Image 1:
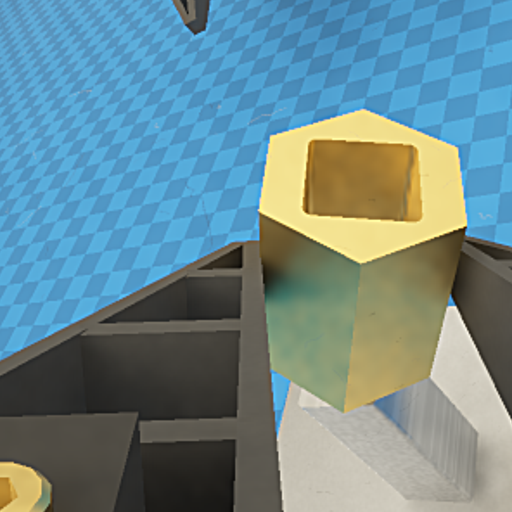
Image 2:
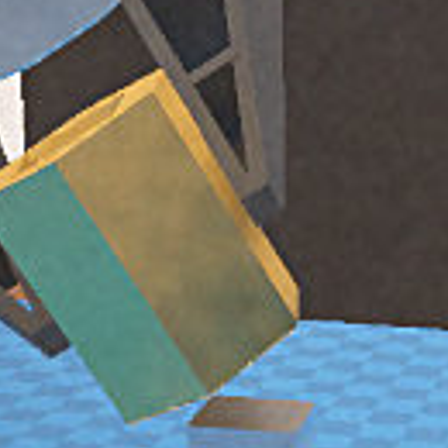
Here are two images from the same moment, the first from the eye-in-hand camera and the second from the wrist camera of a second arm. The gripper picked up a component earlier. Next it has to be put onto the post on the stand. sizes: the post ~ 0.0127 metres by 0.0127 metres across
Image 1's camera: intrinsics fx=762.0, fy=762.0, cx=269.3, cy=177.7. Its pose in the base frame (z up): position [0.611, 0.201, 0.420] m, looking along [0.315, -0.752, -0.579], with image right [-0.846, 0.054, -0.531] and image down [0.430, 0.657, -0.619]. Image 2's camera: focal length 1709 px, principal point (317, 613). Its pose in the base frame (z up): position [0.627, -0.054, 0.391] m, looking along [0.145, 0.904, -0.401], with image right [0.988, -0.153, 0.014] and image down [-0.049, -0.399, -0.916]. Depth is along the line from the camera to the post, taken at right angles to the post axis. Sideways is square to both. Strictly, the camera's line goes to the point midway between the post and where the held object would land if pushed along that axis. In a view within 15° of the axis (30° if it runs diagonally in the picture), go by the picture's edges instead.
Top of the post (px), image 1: (342, 365)
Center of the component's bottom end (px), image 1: (346, 331)
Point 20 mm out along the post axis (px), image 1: (270, 293)
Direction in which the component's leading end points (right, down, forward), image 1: [0.00, 0.74, 0.68]
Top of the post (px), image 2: (252, 413)
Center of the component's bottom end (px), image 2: (215, 358)
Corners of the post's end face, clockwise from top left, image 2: (212, 394), (316, 401), (295, 433), (185, 425)
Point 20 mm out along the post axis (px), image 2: (252, 240)
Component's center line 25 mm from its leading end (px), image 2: (91, 168)
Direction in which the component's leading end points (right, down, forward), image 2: [0.51, 0.76, 0.40]
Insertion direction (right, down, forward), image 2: [-0.01, 0.92, 0.40]
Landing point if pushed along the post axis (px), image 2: (216, 414)
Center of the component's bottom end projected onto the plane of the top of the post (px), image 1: (367, 354)
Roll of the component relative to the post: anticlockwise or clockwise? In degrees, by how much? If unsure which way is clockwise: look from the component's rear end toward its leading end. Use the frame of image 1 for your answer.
Anticlockwise, 10°
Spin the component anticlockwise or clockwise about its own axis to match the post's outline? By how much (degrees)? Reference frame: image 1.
Clockwise, 10°
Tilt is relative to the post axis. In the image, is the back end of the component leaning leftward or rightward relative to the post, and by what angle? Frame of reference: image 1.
Rightward, 27°
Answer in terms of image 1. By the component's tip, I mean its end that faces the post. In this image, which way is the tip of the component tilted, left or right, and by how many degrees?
Left, 27 degrees
